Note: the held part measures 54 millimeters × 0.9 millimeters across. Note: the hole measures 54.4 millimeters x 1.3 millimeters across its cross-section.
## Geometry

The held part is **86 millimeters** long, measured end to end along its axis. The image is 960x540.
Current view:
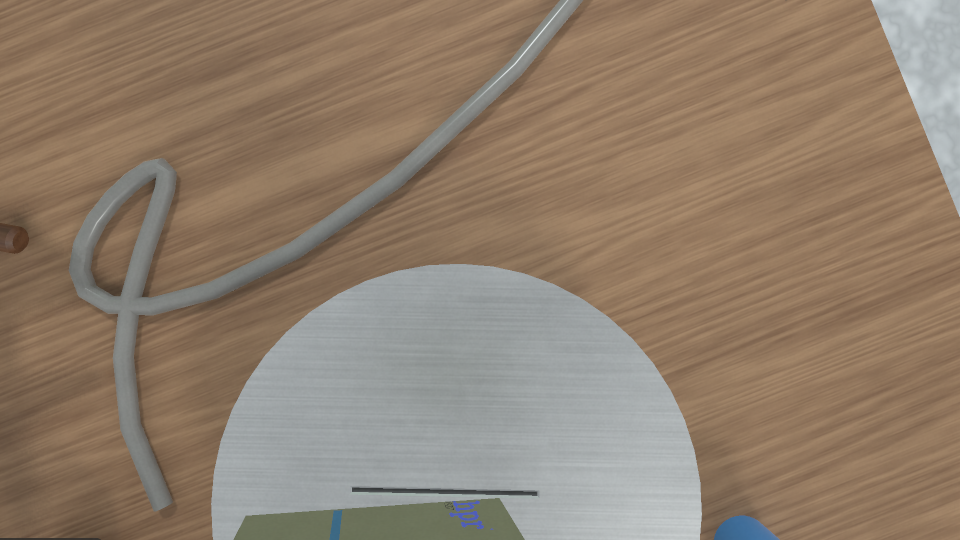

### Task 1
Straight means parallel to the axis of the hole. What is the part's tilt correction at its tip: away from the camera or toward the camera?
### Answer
The tip needs 3.5° toward the camera.

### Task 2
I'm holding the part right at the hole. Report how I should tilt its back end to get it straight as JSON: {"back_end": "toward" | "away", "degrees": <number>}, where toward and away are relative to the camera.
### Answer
{"back_end": "away", "degrees": 3.5}

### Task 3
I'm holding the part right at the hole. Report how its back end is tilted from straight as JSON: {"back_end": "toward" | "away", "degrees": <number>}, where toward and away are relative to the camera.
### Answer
{"back_end": "toward", "degrees": 3.5}

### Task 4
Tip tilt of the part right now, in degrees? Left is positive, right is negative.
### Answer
+10.8°

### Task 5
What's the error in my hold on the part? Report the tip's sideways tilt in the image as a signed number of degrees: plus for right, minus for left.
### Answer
-10.8°

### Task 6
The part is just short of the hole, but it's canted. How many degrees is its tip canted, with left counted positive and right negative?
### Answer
+10.8°

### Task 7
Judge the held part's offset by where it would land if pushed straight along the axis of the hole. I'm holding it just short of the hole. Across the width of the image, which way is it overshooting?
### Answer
To the left.

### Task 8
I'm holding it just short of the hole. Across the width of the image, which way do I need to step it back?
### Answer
To the right.

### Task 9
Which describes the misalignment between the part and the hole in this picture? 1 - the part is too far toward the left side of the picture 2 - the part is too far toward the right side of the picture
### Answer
1

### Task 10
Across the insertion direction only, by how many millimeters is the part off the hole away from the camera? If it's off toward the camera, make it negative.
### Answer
-8.8 mm

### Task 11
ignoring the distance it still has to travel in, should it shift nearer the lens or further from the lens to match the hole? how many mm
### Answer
further from the lens, 8.8 mm
